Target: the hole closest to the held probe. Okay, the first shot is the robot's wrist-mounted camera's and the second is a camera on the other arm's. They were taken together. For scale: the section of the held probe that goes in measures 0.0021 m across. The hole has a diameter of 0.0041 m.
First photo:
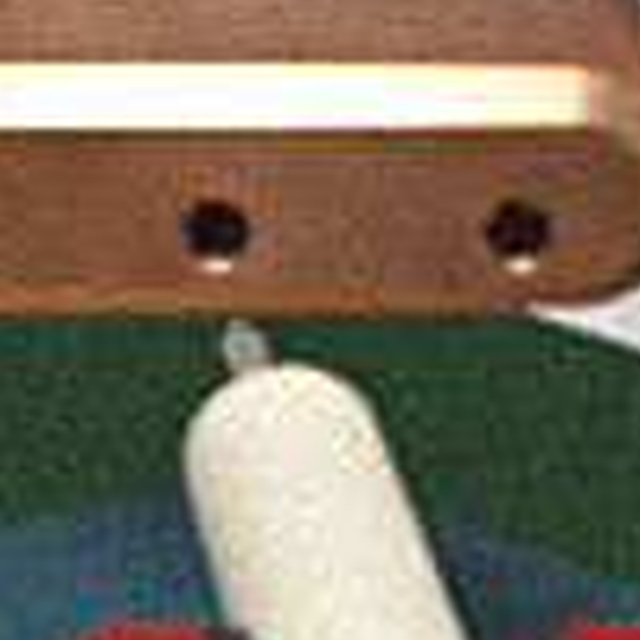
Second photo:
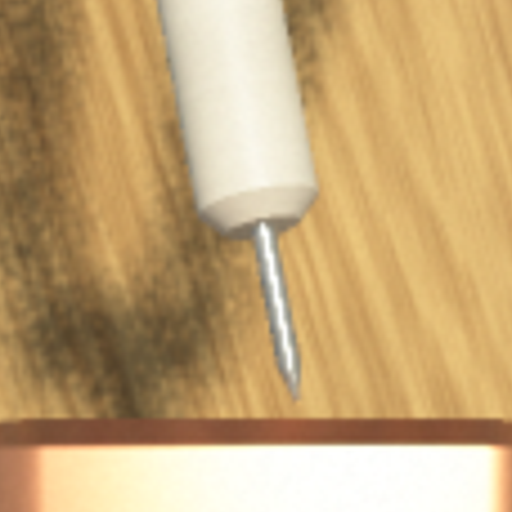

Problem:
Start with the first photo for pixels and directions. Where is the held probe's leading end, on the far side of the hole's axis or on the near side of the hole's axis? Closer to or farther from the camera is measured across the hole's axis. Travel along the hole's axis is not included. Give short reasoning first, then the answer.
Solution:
The first photo: tip at [234, 321], hole at [215, 232]
The second photo: tip at [296, 401], hole at [311, 426]
Let g be the gap along the axis, d the offset away from the first photo's camera, and s the offset to the right in the first photo
s ≈ 1.8 mm
In the first photo it looks 4.9 mm out along the axis: 0.34 g + 0.94 d - 0.01 s = 4.9
In the second photo it looks 2.1 mm out along the axis: 1.0 g - 0.08 d - 0.01 s = 2.1
Solving: g = 2.5 mm, d = 4.3 mm
Final answer: far side
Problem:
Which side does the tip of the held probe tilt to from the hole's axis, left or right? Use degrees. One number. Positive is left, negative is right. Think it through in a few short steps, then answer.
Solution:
Tip at [234, 321]
30 mm back along its center line: [322, 576]
If it were straight, that would be at [208, 541]
The difference has a component of 118.8 px right
At about 20.14 px/mm, that's 118.8 / 20.14 = 5.9 mm
Its tail end leans asin(5.9 / 30) = 11° that way, so its tip points left
Final answer: 11
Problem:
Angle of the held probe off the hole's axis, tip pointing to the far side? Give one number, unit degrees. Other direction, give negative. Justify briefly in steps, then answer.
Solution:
Tip at [234, 321]
30 mm back along its center line: [322, 576]
If it were straight, that would be at [208, 541]
The difference has a component of 26.2 px to the far side
At about 18.56 px/mm, that's 26.2 / 18.56 = 1.4 mm
Its tail end leans asin(1.4 / 30) = 3° that way, so its tip points to the near side
Final answer: -3
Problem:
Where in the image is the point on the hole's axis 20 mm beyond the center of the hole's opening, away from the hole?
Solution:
[196, 360]
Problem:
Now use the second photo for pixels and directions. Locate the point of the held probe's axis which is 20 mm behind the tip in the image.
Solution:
[252, 173]
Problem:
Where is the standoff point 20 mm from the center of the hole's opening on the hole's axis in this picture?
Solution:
[312, 182]
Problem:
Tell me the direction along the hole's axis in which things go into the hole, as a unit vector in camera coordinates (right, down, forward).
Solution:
[0.00, 1.00, 0.05]
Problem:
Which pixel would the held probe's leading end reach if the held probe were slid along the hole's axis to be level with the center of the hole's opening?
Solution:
[296, 430]
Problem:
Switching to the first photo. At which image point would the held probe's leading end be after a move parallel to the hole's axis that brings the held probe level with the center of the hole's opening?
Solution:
[236, 306]
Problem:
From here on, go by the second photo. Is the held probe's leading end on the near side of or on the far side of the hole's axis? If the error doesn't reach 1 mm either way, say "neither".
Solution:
far side
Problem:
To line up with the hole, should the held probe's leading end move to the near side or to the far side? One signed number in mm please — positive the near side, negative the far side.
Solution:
4.6
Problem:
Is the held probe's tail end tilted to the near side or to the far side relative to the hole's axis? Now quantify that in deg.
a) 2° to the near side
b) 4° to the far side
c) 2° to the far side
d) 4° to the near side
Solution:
b
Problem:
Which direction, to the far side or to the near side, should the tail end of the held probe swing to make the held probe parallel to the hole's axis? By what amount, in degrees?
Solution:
4° to the near side
